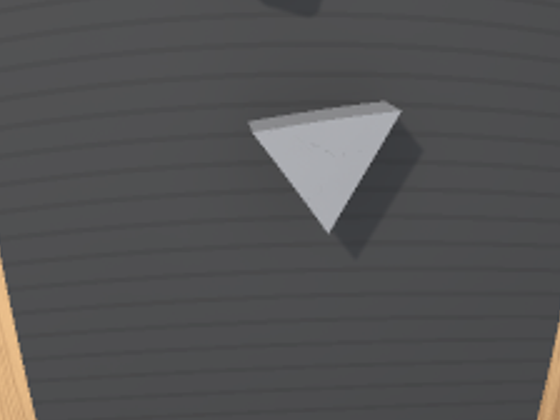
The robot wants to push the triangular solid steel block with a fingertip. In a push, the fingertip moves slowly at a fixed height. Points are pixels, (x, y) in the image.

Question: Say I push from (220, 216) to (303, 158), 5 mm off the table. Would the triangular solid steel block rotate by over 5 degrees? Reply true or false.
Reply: false
